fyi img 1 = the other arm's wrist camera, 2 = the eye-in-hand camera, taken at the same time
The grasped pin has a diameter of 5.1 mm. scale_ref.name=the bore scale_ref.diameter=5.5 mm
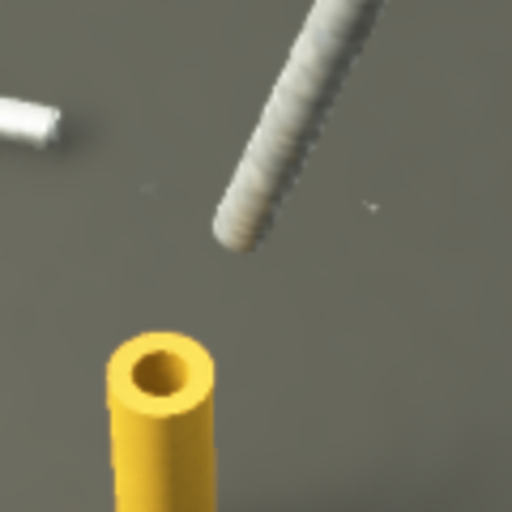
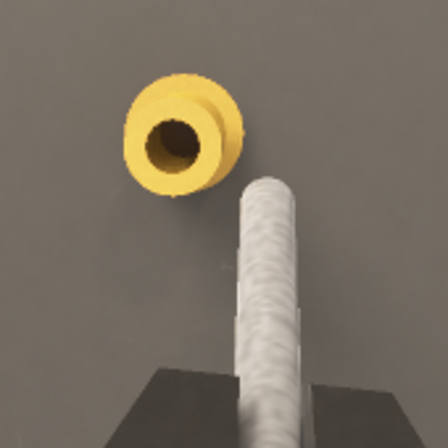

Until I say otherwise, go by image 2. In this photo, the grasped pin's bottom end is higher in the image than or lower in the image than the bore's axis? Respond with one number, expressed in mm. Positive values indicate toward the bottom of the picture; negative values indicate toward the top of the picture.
4.6

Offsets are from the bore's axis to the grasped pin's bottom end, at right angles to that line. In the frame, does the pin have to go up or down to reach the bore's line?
It has to go up in the frame.

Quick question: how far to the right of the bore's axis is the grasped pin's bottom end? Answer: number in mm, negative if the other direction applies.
9.4

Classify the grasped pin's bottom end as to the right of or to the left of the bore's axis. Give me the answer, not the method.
Right

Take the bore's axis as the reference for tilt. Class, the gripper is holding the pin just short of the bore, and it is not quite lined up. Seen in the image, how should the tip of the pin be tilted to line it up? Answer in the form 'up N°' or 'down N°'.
down 17°

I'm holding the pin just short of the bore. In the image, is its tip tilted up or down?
Up

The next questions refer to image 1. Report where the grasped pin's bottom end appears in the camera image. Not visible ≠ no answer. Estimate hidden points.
(237, 234)

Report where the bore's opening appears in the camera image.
(160, 373)

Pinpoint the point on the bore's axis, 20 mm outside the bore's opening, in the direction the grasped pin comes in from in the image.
(154, 229)

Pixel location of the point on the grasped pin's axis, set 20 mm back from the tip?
(303, 99)

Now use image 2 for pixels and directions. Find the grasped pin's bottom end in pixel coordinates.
(267, 200)

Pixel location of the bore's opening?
(172, 146)

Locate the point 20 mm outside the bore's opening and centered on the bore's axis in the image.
(163, 157)

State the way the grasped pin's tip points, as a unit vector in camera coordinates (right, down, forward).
[0.00, -0.28, 0.96]

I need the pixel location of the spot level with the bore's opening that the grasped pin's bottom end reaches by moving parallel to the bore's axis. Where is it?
(266, 192)

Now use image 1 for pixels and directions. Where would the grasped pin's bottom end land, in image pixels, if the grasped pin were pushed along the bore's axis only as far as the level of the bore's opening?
(237, 310)

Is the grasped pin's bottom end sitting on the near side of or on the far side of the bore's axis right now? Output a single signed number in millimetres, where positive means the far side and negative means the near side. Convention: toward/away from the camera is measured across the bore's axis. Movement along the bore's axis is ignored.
7.5

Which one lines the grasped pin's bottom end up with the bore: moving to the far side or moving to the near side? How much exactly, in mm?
7.5 mm to the near side

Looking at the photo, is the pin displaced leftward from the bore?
No

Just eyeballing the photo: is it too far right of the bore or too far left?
It's too far right.
